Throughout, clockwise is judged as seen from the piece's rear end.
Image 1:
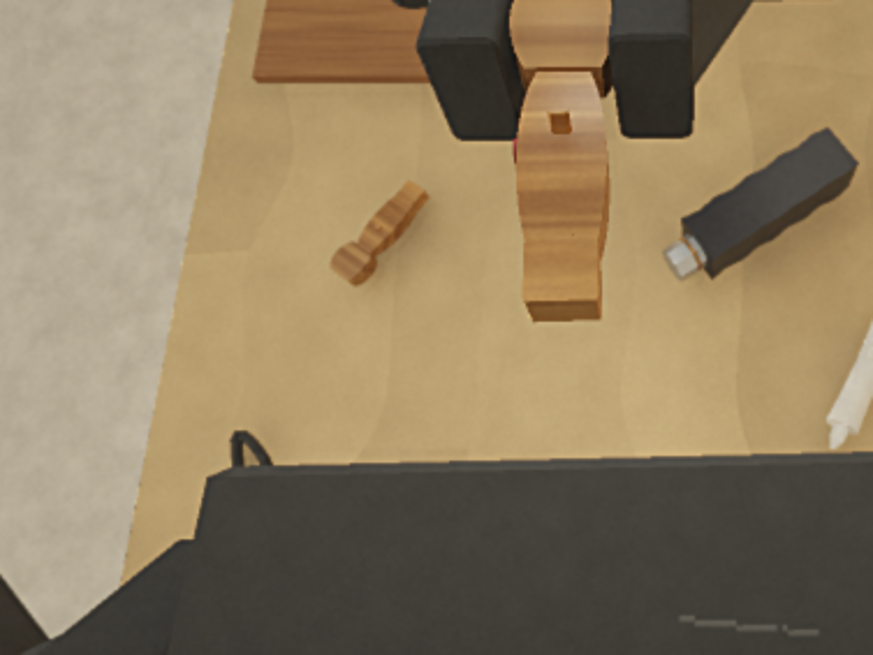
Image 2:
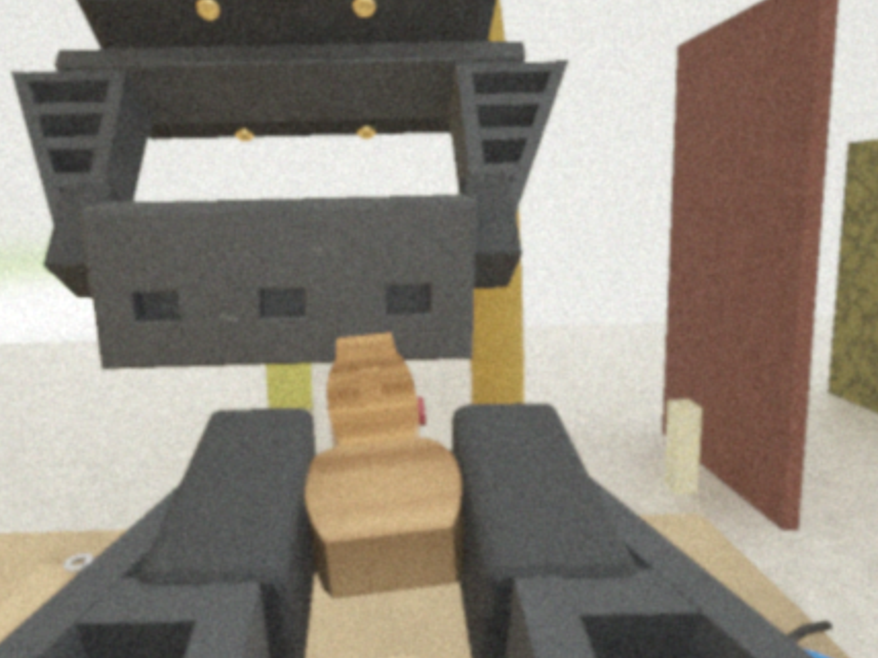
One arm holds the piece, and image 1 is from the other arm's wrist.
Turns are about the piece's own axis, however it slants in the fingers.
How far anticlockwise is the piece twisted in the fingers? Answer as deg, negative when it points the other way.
4
